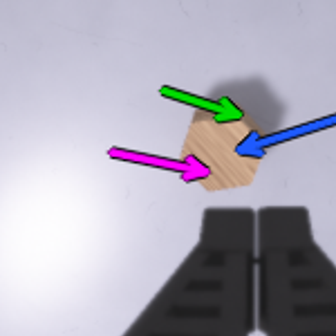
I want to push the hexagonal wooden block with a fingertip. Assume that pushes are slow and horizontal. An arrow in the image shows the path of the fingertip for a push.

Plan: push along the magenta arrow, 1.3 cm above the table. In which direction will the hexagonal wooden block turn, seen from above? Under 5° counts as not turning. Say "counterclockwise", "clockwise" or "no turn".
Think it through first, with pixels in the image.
The push goes from (112, 152) to (205, 171).
In the image, it goes mostly right.
The center of mass is at (222, 147).
The push's line passes below the center of mass.
Pushing right, below the center of mass, turns it counterclockwise.
Answer: counterclockwise
